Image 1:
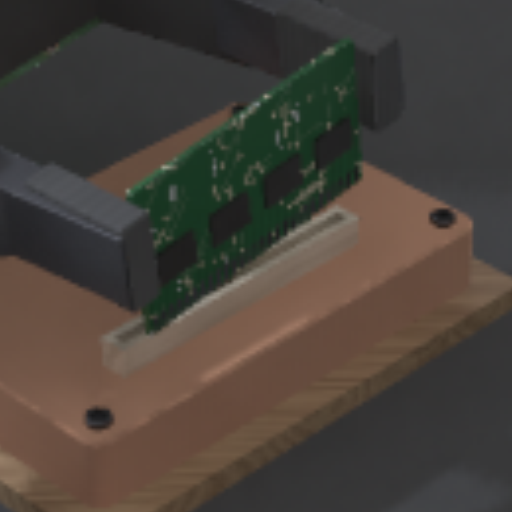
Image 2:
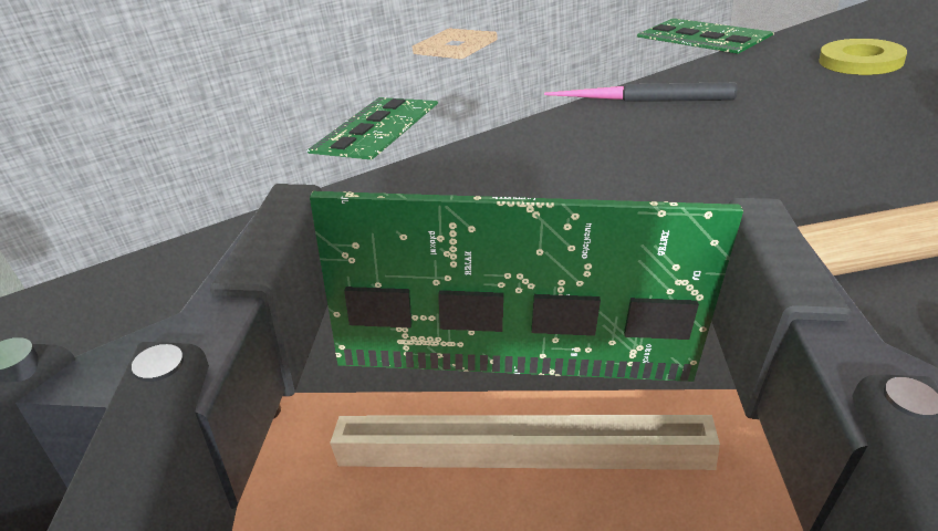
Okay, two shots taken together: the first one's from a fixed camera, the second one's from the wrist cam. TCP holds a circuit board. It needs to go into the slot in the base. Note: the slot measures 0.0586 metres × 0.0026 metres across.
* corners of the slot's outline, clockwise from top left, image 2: (346, 423), (703, 422), (706, 435), (342, 435)
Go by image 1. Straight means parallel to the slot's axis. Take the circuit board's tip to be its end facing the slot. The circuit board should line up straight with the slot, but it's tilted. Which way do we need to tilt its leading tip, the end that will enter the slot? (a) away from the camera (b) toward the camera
b
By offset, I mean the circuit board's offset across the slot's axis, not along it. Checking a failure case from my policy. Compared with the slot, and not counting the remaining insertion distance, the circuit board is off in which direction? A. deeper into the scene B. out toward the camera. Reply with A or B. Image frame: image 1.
B
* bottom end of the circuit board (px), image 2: (513, 370)
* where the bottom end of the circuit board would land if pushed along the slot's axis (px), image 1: (257, 287)
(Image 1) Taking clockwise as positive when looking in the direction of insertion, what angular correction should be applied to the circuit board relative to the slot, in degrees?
2°
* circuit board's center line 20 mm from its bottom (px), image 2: (518, 272)
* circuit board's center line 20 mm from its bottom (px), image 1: (248, 167)
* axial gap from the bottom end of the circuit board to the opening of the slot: 7.5 mm
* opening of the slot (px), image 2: (516, 429)
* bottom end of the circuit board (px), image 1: (257, 254)
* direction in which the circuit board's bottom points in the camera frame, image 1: [0.08, 0.78, 0.62]
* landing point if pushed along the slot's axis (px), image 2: (516, 402)
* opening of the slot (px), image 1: (234, 275)
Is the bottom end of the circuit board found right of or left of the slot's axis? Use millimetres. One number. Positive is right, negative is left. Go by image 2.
+0.5
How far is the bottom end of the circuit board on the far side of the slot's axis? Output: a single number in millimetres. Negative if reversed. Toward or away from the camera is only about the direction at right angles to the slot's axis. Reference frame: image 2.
+5.8
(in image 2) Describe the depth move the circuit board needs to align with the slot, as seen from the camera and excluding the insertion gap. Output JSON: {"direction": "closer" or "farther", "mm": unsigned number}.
{"direction": "closer", "mm": 5.8}
